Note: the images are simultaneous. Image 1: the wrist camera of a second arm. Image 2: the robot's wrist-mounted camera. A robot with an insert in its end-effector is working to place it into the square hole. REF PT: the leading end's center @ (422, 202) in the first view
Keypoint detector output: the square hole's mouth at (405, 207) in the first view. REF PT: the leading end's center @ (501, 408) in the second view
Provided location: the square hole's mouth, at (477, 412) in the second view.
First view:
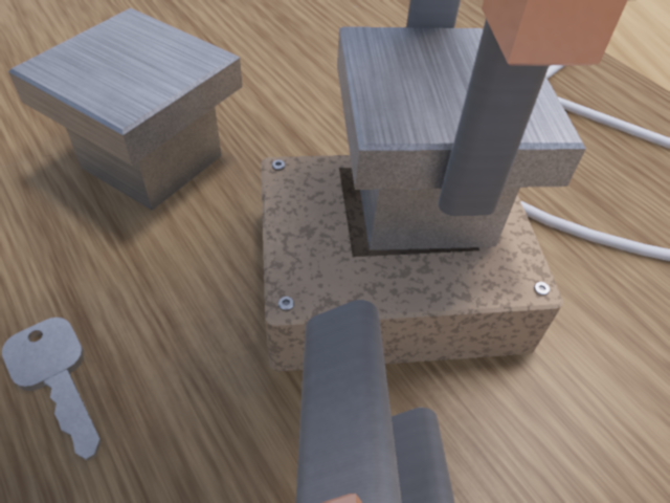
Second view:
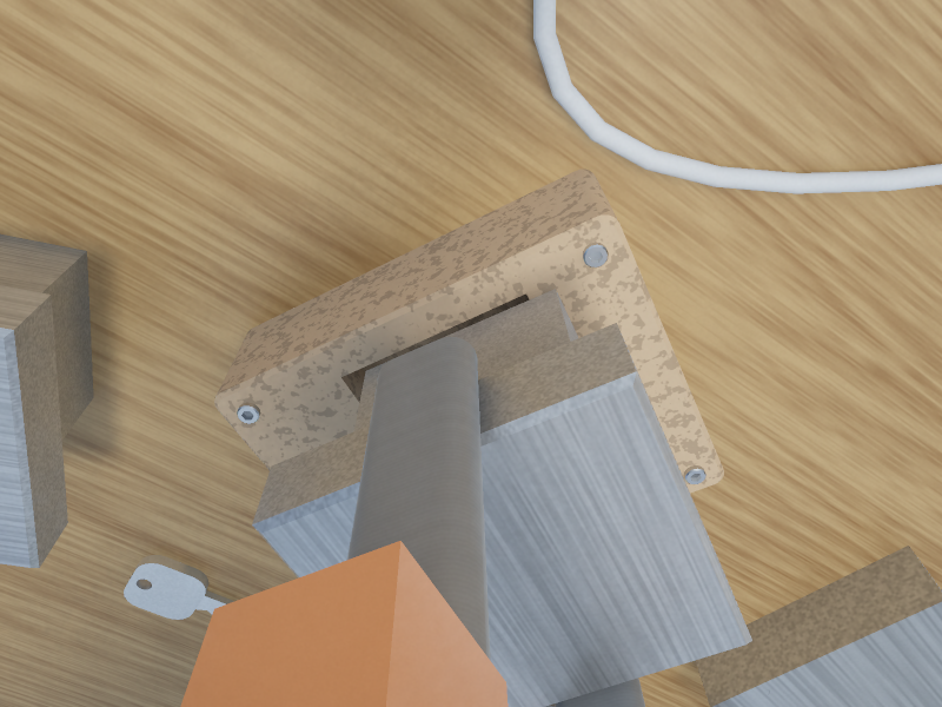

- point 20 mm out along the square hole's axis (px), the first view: (415, 156)
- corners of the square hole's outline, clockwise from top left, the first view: (338, 167), (450, 164), (480, 250), (352, 257)
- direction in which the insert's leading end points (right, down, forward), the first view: [-0.06, 0.65, 0.76]
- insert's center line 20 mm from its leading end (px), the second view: (508, 481)
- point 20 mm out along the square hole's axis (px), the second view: (480, 485)
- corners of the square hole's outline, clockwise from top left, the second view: (341, 377), (526, 293), (605, 445), (437, 511)
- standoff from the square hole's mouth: 1.7 mm
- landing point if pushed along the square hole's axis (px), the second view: (501, 403)
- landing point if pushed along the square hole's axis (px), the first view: (421, 206)
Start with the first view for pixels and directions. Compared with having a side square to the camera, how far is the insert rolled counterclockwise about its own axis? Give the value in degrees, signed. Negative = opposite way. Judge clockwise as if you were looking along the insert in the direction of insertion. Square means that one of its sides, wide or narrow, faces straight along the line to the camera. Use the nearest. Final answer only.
+19
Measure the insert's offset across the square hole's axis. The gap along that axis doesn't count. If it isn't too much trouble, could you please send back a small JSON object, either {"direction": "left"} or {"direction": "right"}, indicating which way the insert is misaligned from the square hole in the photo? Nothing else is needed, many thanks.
{"direction": "right"}
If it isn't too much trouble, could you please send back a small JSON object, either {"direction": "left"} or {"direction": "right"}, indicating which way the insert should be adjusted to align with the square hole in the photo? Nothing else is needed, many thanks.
{"direction": "left"}
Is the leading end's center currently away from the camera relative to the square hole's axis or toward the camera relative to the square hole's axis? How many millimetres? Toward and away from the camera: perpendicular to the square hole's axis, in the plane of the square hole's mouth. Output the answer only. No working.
away, 1.5 mm
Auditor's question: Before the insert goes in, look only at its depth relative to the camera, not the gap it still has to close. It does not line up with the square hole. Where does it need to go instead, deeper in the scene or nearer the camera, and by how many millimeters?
Nearer the camera, 1.5 mm
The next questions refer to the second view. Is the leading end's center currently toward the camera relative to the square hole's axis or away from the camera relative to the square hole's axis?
toward
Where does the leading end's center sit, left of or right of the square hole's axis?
right
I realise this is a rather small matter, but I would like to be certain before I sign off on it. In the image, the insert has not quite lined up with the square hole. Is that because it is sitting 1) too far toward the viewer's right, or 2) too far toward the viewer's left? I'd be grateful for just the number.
1
